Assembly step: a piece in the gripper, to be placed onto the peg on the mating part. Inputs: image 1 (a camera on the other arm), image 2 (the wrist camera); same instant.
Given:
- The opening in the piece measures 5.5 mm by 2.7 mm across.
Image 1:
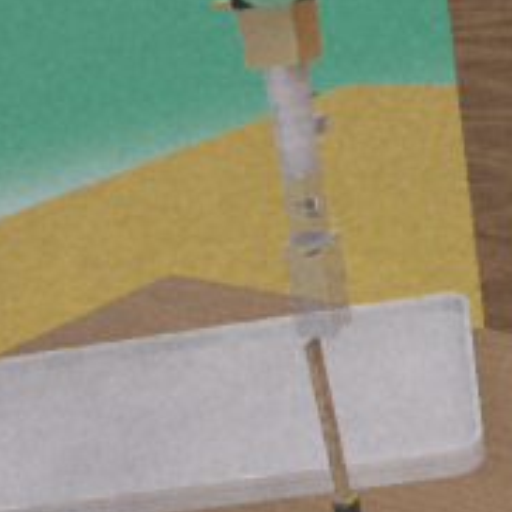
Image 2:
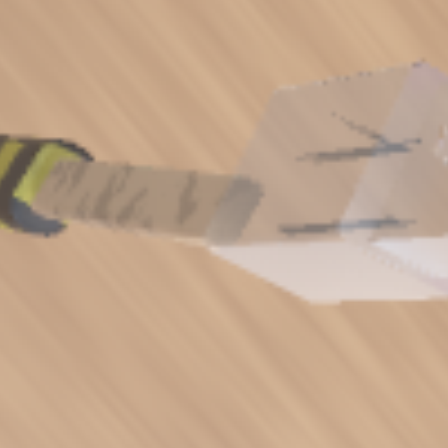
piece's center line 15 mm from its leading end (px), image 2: (389, 185)
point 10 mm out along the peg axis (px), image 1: (303, 303)
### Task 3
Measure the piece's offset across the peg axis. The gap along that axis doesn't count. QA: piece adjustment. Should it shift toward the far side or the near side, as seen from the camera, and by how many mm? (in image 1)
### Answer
Near side, 1 mm
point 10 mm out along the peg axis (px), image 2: (286, 219)
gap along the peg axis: 2 mm
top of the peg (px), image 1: (311, 342)
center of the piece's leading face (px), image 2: (295, 195)
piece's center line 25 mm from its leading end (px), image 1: (309, 224)
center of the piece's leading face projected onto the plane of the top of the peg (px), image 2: (285, 194)
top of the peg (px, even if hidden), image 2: (234, 212)
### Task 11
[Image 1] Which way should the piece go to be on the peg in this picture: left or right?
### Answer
left
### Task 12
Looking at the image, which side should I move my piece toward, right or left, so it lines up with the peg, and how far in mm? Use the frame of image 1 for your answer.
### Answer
Left, 4 mm
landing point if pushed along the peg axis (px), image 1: (326, 337)
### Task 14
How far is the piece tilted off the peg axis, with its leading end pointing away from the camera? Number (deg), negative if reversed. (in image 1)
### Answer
-5
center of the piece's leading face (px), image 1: (325, 330)
